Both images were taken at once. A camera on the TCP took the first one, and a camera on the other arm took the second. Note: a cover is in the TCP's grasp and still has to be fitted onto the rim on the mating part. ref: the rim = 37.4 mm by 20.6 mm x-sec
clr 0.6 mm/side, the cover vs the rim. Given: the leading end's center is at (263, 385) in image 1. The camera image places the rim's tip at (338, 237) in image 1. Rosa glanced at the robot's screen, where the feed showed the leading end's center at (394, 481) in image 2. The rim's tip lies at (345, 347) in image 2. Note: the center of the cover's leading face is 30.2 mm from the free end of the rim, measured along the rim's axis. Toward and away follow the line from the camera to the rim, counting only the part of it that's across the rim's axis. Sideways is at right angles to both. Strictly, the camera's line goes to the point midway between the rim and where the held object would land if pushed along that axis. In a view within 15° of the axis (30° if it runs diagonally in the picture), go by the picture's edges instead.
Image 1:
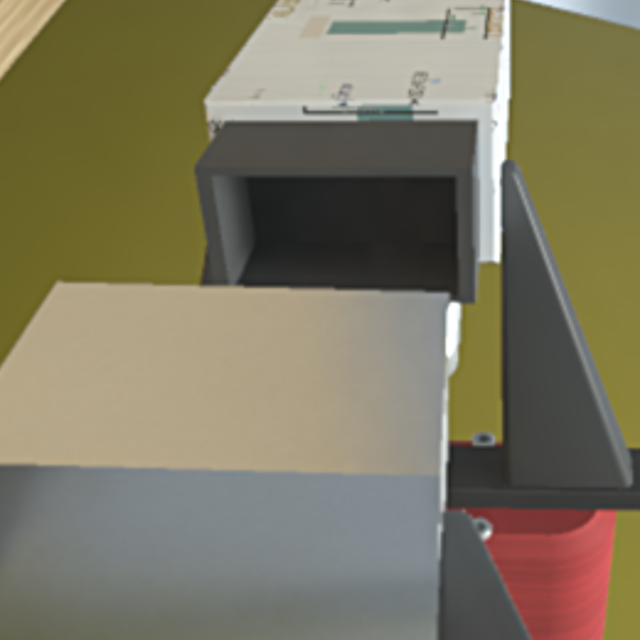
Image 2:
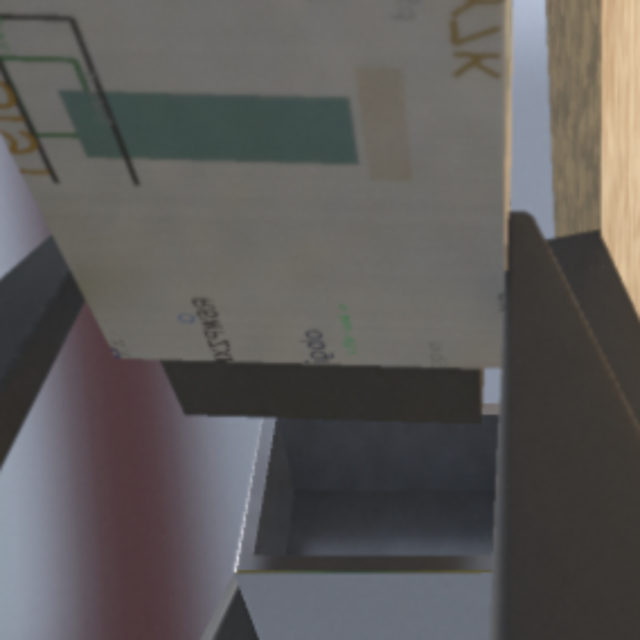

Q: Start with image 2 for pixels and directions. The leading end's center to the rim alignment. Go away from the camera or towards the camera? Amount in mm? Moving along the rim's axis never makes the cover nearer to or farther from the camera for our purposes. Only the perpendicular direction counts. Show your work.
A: Leading end at (394, 481), rim at (345, 347)
Gap along the axis ≈ 30.2 mm
Pushed straight on, it lands at (377, 378)
Its miss has a component of 37.4 px towards the camera
Scale that way ≈ 6.67 px/mm
Offset = 37.4 / 6.67 = 5.6 mm
Answer: 5.6 mm away
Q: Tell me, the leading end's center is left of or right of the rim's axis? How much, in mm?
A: 3.3 mm right
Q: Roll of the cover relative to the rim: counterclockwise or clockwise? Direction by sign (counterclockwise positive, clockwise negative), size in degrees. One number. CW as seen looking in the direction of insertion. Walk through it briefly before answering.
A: Across its leading end, its midline runs from (249, 480) to (537, 481)
Matched to the rim, that would run from (251, 474) to (537, 488)
So it's rolled about 3° clockwise
Answer: -3
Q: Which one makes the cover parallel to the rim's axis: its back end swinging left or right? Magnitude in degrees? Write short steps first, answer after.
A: Leading end at (394, 481)
30 mm back along its center line: (400, 559)
If it were straight, that would be at (407, 557)
The difference has a component of 7.2 px left
At about 5.93 px/mm, that's 7.2 / 5.93 = 1.2 mm
Its back end leans asin(1.2 / 30) = 2° that way, so its leading end points right
Answer: 2° right
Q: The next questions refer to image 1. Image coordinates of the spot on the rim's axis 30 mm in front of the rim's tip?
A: (300, 353)
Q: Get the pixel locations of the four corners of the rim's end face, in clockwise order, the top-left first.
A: (193, 167), (473, 166), (475, 303), (216, 302)
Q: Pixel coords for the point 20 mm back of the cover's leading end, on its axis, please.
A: (230, 495)
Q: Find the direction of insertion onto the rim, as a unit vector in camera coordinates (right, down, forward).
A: [0.06, -0.56, 0.83]
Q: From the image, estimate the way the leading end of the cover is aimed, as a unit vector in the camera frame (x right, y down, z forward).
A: [0.02, -0.57, 0.82]
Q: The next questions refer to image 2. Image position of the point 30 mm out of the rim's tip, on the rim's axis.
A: (366, 451)
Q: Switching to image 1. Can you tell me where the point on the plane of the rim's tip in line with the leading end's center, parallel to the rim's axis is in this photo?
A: (307, 265)
